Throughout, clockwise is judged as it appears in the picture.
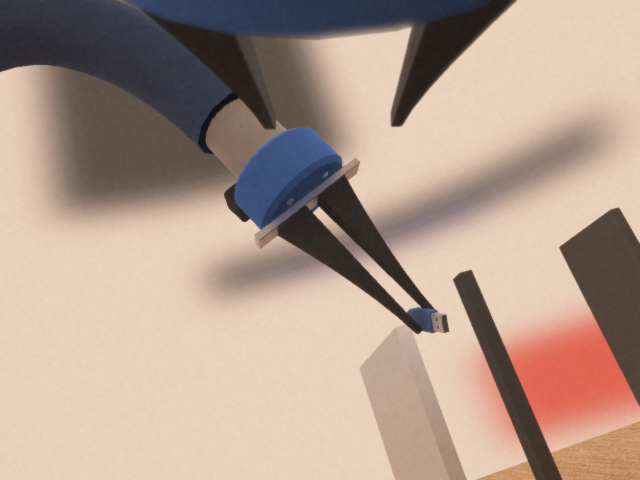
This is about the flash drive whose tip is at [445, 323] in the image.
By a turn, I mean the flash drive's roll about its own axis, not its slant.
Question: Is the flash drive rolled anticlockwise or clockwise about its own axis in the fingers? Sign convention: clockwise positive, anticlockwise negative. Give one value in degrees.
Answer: 28
